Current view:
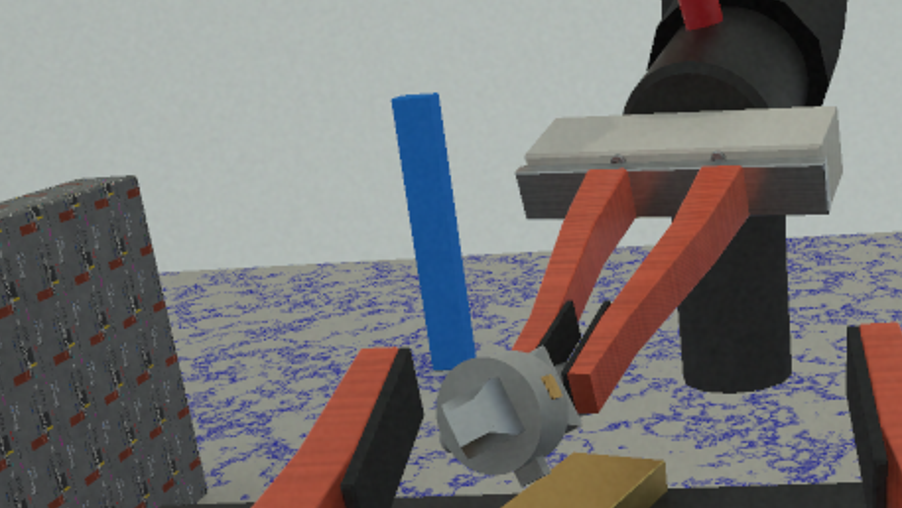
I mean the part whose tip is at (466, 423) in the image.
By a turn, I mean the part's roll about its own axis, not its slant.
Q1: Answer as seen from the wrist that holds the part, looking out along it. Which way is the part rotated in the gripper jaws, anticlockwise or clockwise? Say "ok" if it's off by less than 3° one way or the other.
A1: clockwise
